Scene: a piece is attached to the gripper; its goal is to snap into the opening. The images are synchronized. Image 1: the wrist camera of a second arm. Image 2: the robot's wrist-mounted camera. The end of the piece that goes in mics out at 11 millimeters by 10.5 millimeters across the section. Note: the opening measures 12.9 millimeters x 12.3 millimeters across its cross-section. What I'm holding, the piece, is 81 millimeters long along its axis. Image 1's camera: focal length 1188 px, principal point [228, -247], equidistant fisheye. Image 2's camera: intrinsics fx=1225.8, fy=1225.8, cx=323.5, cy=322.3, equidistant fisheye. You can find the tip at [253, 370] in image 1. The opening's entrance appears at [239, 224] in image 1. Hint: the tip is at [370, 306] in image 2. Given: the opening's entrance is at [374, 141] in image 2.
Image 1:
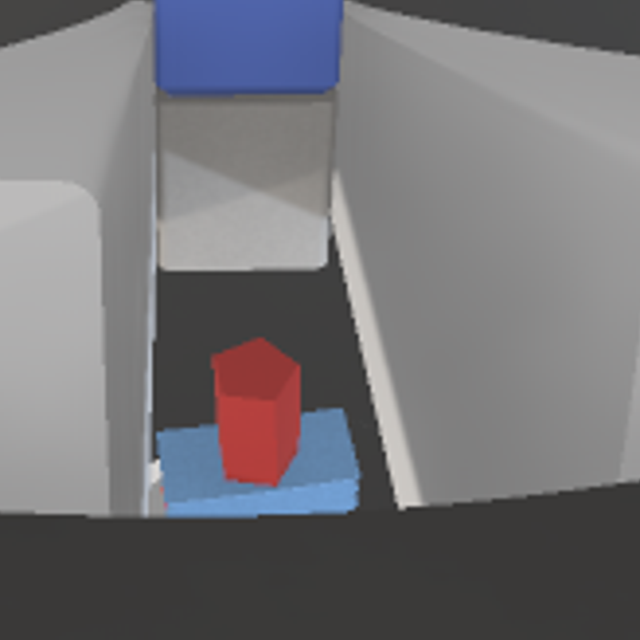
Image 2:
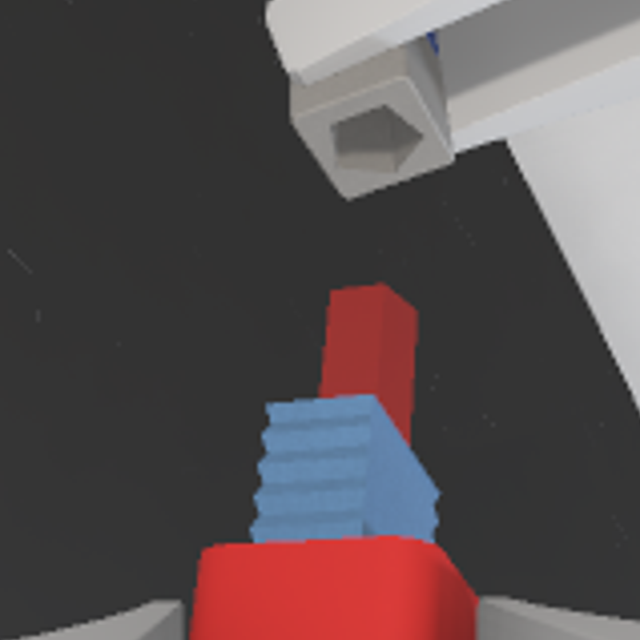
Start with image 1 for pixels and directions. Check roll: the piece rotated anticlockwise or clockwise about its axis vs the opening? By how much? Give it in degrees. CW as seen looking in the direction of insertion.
6° clockwise
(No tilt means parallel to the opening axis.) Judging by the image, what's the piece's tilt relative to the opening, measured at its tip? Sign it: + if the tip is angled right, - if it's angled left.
-2°
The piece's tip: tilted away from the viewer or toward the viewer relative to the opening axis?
Toward
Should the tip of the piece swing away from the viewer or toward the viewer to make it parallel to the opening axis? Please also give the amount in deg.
9° away
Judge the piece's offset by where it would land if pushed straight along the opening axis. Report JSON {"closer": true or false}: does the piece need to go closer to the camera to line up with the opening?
{"closer": true}
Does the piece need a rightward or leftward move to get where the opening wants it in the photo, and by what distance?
Leftward, 2 mm
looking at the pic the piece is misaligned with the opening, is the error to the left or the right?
to the right
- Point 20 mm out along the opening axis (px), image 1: [236, 356]
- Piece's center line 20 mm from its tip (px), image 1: [256, 456]
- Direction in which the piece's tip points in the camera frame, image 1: [-0.03, -0.92, -0.39]
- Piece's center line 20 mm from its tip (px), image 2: [357, 455]
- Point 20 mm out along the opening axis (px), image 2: [383, 254]
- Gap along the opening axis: 25 mm
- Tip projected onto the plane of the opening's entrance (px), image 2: [360, 161]
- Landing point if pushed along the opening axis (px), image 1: [259, 207]
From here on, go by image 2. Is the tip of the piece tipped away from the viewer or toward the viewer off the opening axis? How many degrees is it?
6° toward
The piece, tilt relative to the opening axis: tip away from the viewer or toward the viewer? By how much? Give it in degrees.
6° toward
